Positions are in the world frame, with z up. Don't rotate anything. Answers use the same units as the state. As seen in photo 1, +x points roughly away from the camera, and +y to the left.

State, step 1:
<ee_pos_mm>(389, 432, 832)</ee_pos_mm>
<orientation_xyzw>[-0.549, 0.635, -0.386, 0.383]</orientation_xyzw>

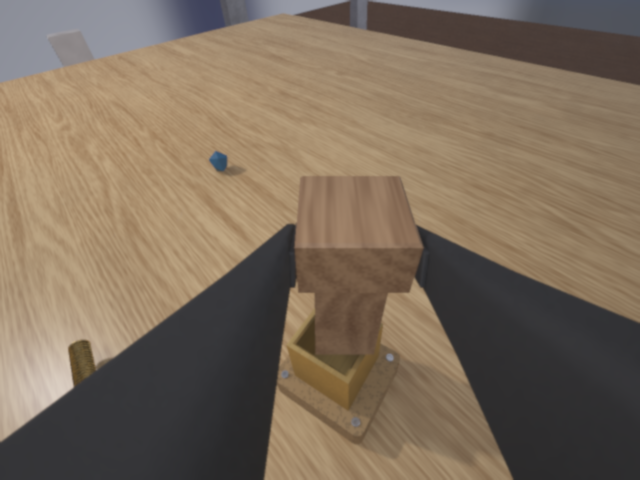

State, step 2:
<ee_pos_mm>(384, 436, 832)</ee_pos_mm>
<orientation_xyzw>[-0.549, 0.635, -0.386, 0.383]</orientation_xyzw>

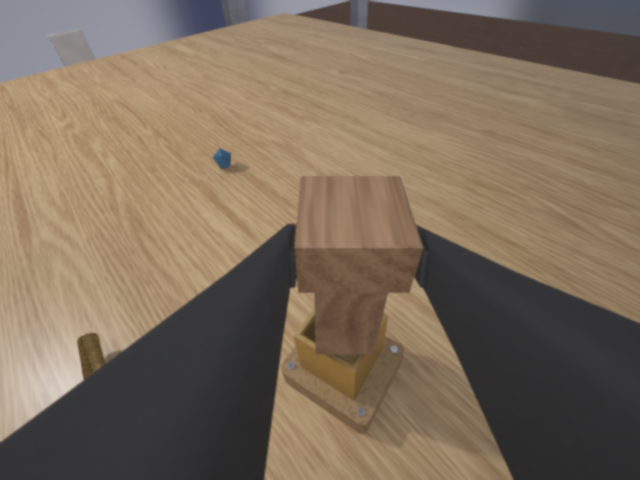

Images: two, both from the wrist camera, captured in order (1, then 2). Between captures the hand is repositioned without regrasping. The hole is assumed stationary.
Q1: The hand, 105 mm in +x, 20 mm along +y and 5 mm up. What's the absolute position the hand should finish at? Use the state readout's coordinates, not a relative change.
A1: (489, 456, 837)

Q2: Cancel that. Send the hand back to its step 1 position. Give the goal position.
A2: (389, 432, 832)

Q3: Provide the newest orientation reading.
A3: [-0.549, 0.635, -0.386, 0.383]
